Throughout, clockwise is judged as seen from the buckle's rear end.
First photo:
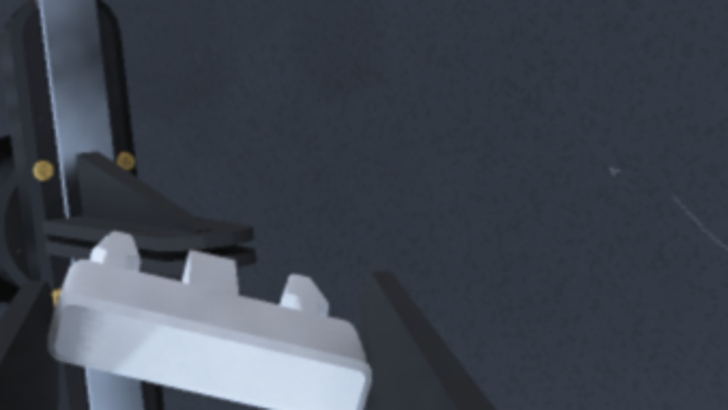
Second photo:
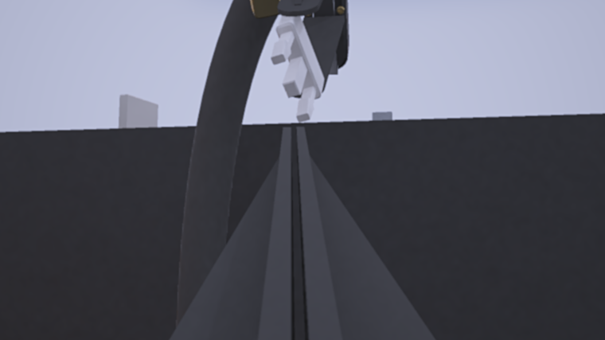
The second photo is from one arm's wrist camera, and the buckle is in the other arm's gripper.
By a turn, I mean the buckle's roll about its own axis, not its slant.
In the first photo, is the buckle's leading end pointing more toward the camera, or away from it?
Away

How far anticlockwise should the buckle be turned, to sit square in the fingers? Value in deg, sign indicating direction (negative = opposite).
16
